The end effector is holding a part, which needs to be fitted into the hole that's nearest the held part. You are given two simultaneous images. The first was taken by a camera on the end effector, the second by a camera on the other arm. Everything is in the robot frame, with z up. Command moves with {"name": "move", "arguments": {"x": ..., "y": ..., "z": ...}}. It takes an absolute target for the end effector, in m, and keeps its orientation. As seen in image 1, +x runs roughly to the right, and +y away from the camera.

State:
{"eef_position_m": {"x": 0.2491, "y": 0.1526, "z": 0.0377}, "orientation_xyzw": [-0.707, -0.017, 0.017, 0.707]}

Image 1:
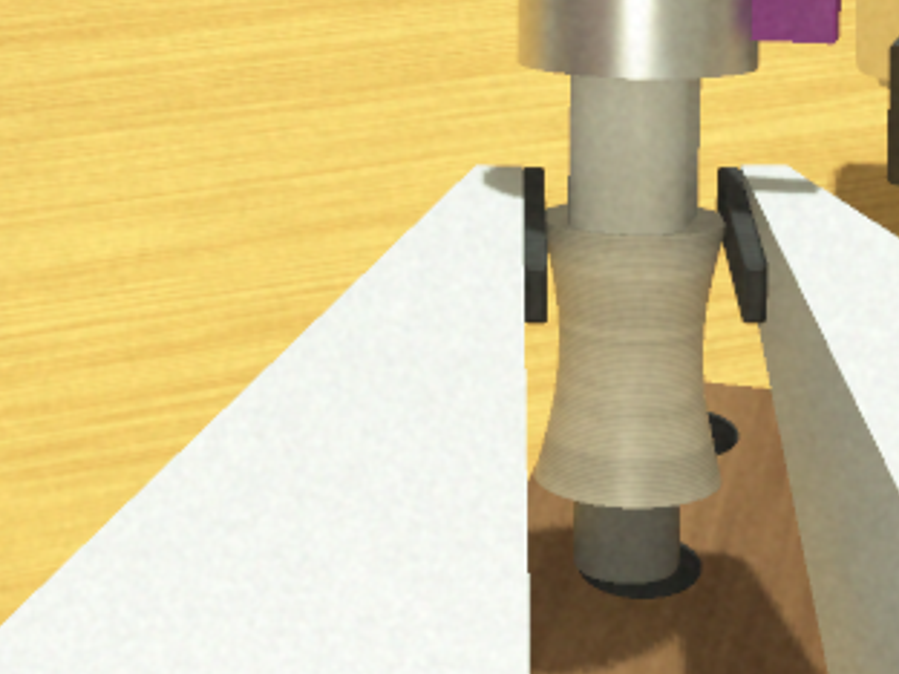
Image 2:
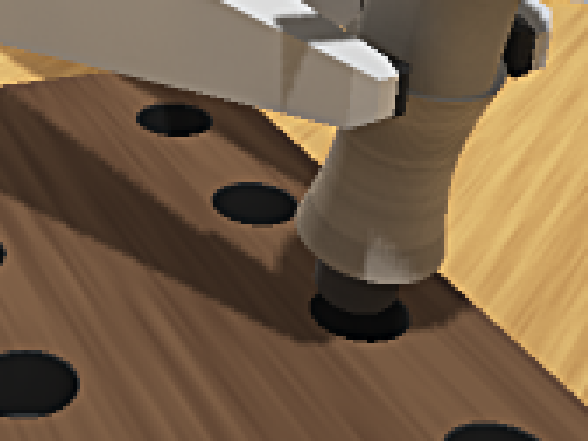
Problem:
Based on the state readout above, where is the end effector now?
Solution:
{"x": 0.2491, "y": 0.1526, "z": 0.0377}
